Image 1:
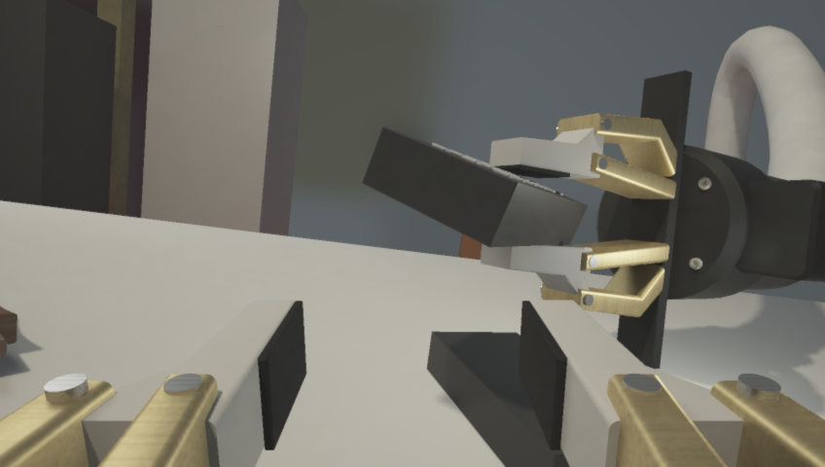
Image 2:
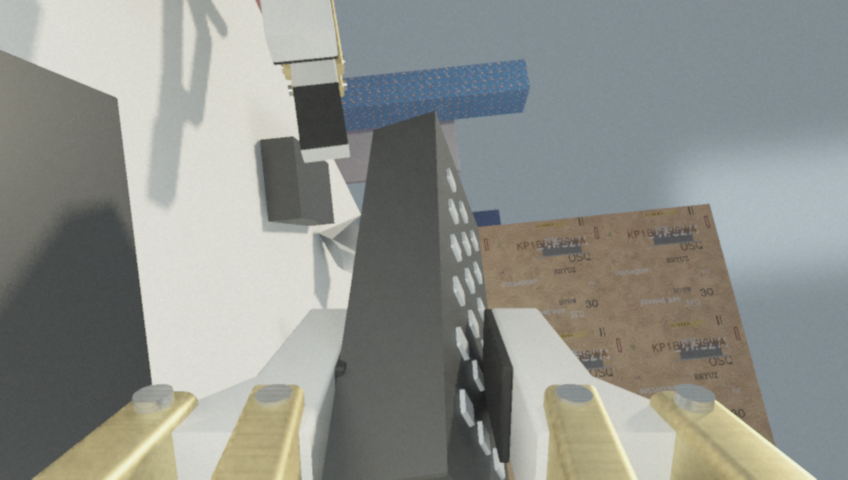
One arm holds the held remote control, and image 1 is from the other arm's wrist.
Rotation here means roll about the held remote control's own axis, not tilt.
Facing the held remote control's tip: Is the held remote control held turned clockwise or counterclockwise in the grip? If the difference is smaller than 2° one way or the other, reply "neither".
clockwise
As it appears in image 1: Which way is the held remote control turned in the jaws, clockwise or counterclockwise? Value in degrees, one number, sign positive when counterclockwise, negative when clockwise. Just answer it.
-19.2
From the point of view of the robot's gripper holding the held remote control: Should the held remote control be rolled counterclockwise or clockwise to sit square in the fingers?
clockwise
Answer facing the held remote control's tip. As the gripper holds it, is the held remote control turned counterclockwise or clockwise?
clockwise
